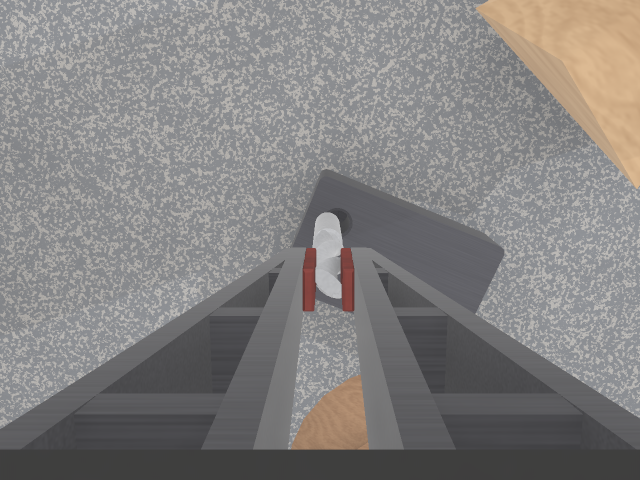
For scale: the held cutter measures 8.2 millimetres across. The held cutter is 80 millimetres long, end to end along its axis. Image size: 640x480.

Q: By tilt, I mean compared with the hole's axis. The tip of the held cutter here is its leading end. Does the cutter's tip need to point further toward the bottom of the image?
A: No
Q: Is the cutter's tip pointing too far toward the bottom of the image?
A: Yes
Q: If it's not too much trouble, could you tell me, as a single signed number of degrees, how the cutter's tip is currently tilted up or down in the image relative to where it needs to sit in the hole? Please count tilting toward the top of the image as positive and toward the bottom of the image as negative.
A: -3.0°
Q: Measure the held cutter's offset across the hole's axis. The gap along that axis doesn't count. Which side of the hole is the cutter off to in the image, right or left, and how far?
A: Left, 3.4 mm
